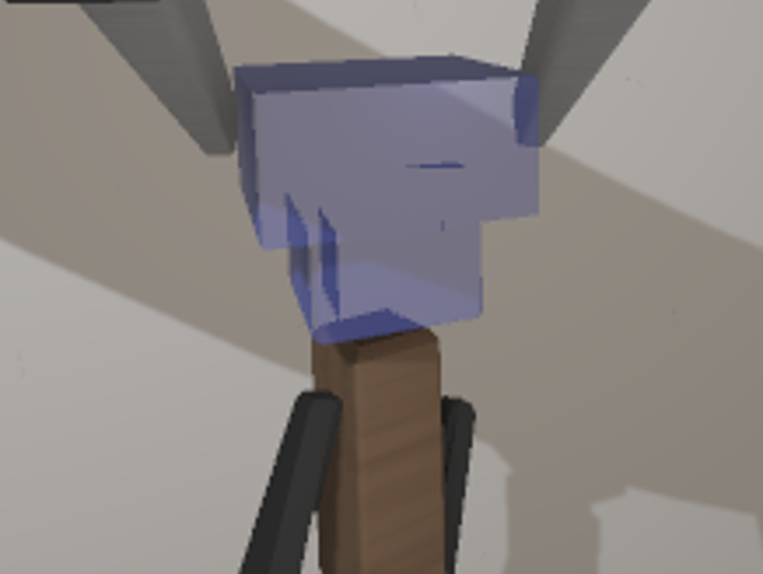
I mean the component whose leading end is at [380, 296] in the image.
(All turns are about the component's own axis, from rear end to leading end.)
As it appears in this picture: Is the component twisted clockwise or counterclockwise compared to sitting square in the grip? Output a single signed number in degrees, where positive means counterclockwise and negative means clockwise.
14.8

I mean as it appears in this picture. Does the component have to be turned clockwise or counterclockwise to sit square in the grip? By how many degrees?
14.8° clockwise

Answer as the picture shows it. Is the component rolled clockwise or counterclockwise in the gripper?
counterclockwise
